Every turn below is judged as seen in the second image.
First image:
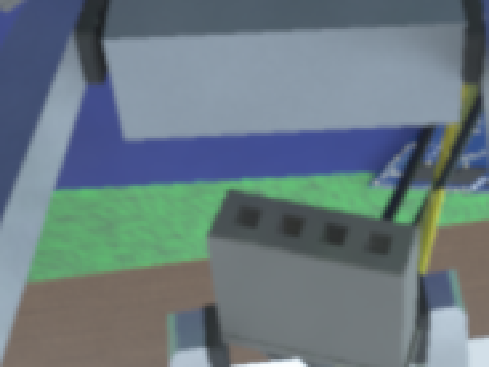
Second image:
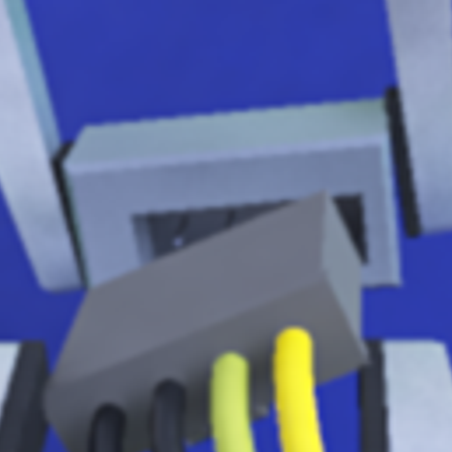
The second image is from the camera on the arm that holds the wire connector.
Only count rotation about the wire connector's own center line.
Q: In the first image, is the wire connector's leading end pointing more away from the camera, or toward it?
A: Toward
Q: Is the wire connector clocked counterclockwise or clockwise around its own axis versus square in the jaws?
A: Counterclockwise
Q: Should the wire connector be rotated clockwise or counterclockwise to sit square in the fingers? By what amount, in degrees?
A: Clockwise, 24°
